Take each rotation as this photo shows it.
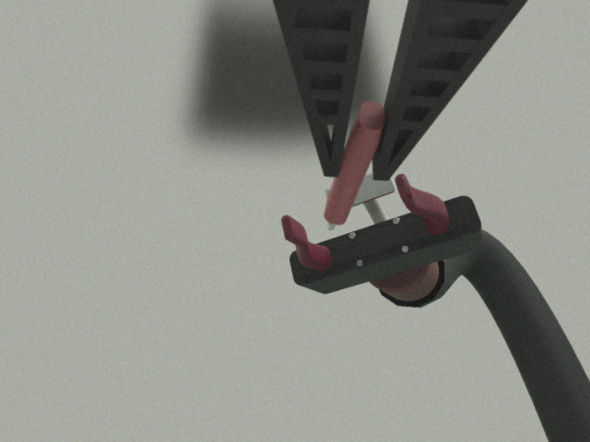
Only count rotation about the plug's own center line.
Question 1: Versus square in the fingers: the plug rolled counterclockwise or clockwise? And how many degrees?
clockwise, 8.3 degrees

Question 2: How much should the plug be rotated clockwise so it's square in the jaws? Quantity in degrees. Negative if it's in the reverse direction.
-8.3
